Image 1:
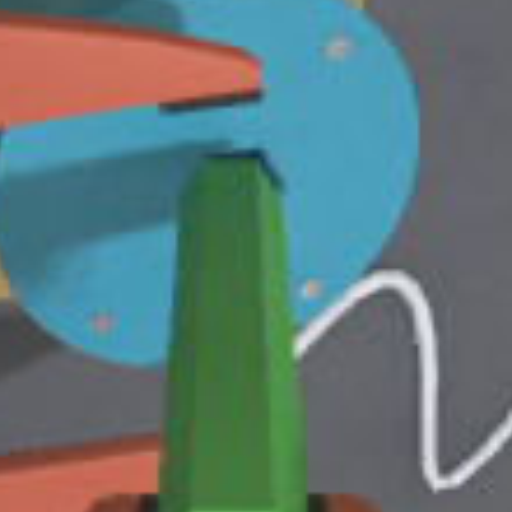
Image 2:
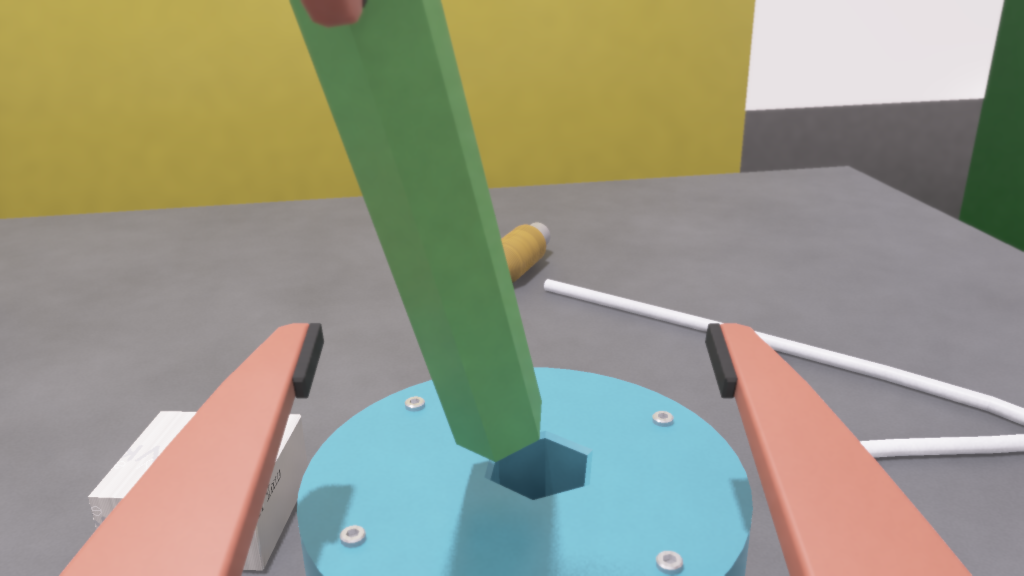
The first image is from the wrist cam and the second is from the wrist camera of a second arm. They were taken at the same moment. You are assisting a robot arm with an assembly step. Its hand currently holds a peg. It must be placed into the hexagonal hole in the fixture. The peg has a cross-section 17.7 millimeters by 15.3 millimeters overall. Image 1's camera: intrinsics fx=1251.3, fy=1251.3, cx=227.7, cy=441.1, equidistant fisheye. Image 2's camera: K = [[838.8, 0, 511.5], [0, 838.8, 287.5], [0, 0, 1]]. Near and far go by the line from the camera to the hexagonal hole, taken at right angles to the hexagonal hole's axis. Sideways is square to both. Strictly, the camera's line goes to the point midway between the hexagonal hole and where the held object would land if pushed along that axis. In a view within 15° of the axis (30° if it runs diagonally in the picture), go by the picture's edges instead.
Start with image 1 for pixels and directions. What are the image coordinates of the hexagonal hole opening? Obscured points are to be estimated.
[232, 196]
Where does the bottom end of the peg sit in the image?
[230, 198]
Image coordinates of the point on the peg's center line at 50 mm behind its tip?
[231, 345]
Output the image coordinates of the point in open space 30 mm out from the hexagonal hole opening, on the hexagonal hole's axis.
[292, 286]
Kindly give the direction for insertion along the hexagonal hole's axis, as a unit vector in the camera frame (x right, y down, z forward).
[-0.33, -0.65, 0.68]
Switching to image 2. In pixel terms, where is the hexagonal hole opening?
[539, 463]
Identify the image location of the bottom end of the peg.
[500, 425]
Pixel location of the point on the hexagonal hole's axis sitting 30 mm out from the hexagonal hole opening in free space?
[539, 322]
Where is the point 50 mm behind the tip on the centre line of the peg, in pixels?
[433, 209]
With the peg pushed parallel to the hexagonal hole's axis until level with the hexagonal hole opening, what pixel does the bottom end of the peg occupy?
[501, 475]
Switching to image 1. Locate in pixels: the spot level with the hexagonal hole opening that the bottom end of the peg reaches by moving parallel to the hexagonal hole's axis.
[210, 168]
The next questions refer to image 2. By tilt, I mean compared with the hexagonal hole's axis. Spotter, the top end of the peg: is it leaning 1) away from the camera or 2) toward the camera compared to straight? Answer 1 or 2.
2
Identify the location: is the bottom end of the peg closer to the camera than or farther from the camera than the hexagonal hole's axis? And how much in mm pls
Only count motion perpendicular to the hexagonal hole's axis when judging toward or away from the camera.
Closer, 3.6 mm
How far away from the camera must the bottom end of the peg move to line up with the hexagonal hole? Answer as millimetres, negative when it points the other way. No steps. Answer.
3.6
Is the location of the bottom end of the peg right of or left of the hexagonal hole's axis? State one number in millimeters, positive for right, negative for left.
-7.3
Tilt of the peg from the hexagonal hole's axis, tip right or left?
Right
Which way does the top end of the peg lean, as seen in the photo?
Left
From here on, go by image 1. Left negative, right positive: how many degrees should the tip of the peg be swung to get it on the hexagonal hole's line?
-13°
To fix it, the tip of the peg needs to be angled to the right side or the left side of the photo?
It needs to be angled to the left side.
